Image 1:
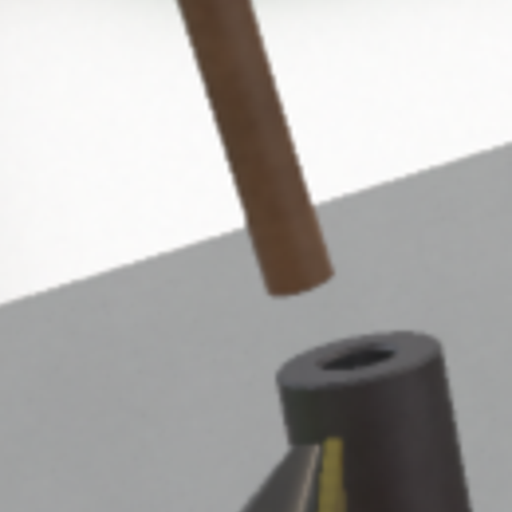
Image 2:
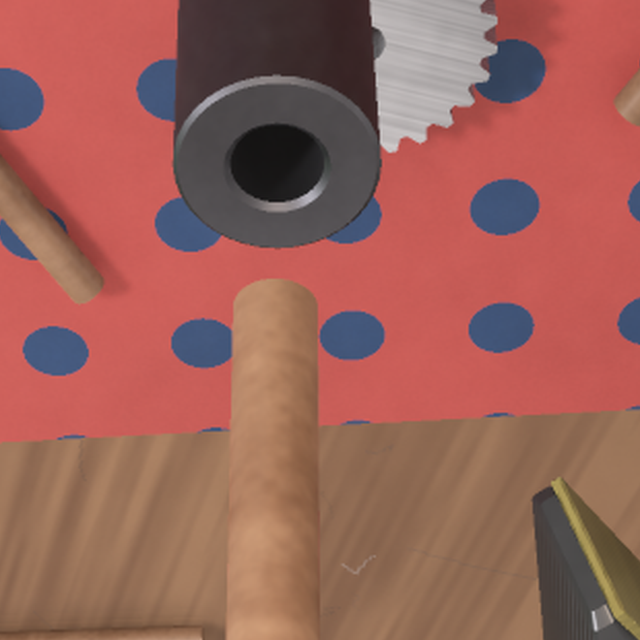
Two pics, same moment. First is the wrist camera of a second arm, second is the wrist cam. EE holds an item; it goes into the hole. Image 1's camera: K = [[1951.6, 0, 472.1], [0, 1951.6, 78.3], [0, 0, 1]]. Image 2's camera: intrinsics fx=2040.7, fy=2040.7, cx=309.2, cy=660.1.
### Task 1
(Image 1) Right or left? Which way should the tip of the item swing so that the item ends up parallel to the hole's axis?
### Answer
left
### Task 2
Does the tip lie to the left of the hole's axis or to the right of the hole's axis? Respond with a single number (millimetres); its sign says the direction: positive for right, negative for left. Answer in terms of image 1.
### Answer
-4
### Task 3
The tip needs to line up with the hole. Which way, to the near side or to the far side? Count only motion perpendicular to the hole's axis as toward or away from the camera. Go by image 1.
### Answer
far side
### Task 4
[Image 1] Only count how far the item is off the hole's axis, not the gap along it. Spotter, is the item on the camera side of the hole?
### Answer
Yes
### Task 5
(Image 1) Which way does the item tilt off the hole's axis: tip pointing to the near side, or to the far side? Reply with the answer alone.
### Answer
far side
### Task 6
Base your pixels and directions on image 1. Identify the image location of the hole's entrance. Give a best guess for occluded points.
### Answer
(358, 356)
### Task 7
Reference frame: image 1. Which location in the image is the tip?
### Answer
(300, 282)
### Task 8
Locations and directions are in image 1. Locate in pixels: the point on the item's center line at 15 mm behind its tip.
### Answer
(255, 134)
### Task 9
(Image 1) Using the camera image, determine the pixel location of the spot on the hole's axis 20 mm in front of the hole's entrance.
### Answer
(321, 158)
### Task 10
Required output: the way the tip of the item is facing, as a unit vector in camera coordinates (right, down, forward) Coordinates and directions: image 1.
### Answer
[0.26, 0.94, 0.24]
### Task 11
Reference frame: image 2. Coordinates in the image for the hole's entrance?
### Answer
(277, 168)
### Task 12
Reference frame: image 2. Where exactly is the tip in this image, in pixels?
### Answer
(275, 307)
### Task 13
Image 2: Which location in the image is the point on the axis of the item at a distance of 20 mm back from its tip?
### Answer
(274, 515)
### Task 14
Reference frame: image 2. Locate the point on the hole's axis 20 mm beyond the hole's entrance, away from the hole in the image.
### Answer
(280, 337)
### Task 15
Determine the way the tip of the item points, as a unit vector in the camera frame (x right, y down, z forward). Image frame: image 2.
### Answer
[0.00, -0.85, 0.52]
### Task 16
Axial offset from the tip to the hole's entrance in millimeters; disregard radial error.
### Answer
9 mm
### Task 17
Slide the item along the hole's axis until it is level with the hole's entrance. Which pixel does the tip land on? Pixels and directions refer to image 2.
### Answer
(274, 231)
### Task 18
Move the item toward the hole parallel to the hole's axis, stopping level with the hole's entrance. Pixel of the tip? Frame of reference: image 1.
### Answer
(318, 377)
